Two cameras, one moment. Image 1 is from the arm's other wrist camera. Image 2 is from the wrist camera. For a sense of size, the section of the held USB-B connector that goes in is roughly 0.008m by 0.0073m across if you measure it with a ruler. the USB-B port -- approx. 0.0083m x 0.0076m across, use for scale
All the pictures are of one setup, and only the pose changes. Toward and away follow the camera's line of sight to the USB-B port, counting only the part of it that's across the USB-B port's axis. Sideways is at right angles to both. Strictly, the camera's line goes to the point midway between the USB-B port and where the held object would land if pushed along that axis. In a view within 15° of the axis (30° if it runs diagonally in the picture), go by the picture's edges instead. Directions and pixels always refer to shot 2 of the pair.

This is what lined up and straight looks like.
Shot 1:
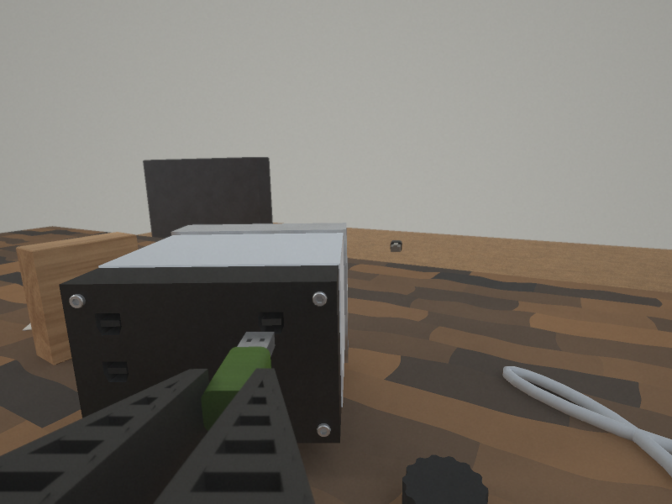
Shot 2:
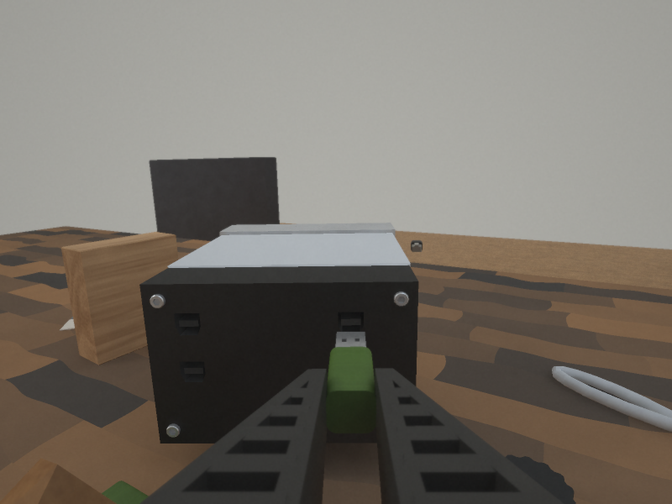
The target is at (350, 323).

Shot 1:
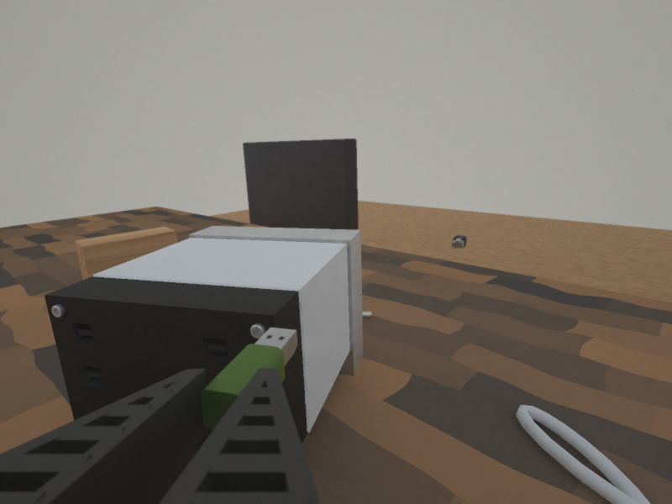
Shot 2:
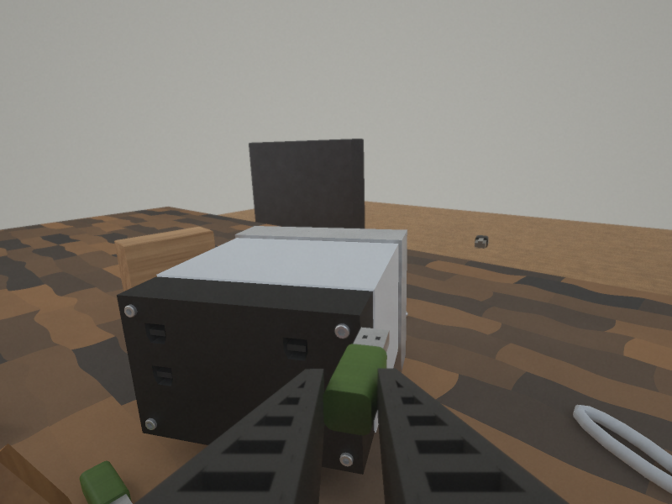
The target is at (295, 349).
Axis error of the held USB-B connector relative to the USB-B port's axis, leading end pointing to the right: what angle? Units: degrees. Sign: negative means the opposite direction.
0

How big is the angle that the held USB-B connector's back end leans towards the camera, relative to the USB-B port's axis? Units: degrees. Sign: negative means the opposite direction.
0

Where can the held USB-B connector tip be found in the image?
(375, 340)

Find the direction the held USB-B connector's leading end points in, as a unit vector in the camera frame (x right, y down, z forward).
[0.26, -0.26, 0.93]
